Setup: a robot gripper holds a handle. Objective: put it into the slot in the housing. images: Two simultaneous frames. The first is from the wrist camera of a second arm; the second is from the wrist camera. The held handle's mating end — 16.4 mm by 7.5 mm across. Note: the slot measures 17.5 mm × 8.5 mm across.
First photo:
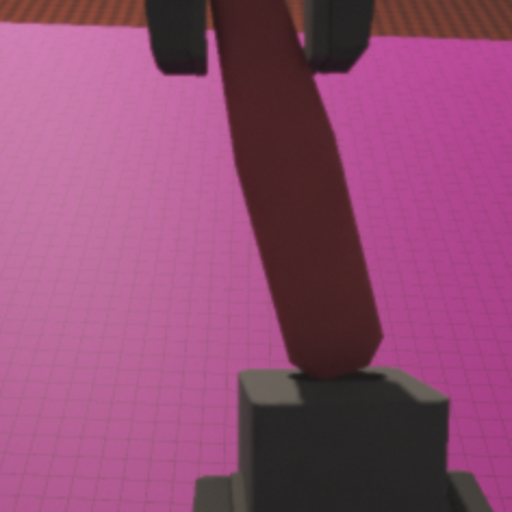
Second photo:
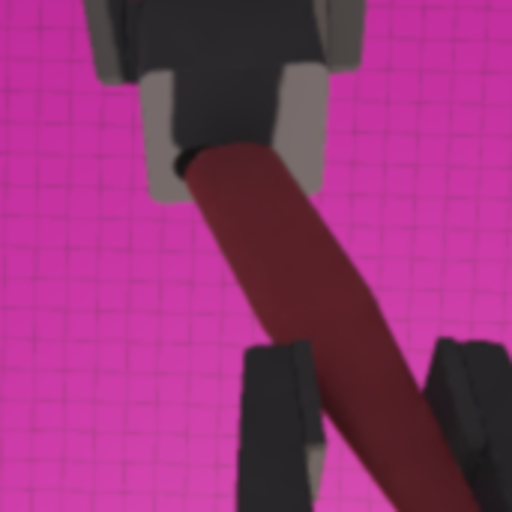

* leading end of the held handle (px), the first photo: (341, 370)
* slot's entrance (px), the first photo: (337, 376)
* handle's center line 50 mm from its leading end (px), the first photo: (263, 69)
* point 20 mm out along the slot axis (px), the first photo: (339, 260)
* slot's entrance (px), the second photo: (224, 164)
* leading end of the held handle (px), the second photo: (224, 156)
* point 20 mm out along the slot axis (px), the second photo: (232, 250)
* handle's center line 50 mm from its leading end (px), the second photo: (356, 374)
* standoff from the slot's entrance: 1.5 mm
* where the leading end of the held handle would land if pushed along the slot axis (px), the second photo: (223, 150)
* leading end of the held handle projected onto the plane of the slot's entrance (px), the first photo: (341, 379)
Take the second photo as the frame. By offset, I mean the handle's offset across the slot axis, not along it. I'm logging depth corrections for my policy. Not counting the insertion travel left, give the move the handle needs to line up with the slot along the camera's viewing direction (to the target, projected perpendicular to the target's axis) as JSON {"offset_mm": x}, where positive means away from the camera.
{"offset_mm": 3.1}
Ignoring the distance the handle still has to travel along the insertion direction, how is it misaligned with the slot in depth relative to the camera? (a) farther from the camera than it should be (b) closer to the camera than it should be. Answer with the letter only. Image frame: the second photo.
b
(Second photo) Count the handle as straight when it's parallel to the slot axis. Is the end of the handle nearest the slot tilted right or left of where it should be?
left
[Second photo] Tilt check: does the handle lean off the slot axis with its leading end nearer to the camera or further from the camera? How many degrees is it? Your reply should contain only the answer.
further, 4°
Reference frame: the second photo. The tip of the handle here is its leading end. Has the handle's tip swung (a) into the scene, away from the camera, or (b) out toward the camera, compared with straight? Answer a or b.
a
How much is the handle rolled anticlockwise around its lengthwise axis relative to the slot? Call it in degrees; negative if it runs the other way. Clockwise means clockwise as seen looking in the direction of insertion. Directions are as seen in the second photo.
-3
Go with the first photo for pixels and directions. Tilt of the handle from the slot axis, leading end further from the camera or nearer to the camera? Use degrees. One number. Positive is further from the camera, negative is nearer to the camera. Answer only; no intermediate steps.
8
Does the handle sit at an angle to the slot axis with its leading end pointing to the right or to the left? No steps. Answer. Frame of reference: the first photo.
right
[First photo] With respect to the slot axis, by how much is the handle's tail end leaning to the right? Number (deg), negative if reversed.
-15
